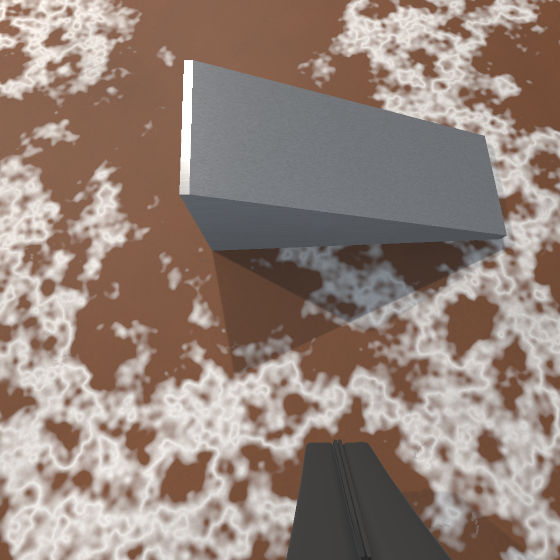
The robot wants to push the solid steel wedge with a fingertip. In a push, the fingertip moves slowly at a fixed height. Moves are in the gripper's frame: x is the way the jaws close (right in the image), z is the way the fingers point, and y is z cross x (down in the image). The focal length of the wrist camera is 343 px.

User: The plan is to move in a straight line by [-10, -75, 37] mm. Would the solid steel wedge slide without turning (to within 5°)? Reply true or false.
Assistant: false

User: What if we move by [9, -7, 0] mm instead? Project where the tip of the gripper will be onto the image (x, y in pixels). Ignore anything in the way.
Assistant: [378, 433]

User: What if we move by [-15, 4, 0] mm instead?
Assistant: [267, 480]

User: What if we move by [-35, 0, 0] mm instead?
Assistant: [175, 465]

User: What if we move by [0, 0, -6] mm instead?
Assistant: [341, 486]

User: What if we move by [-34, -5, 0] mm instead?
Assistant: [176, 446]
